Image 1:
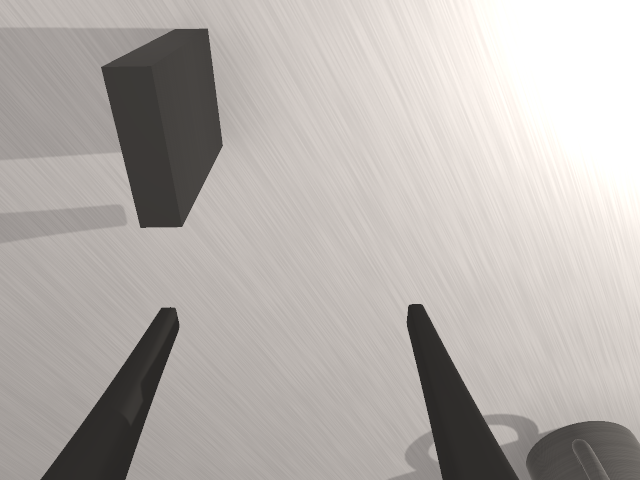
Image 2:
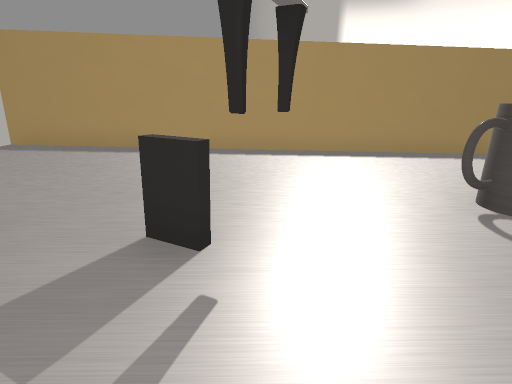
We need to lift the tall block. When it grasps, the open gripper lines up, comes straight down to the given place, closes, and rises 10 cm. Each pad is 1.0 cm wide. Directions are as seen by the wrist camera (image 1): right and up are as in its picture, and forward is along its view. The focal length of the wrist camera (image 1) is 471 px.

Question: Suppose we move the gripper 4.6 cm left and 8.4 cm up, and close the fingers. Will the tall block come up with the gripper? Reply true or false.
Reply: true

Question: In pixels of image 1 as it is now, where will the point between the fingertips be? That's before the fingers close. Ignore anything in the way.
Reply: (153, 60)

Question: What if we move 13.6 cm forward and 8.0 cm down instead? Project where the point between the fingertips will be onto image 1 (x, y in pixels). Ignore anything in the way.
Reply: (305, 409)

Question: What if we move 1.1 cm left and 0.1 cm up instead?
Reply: (260, 313)
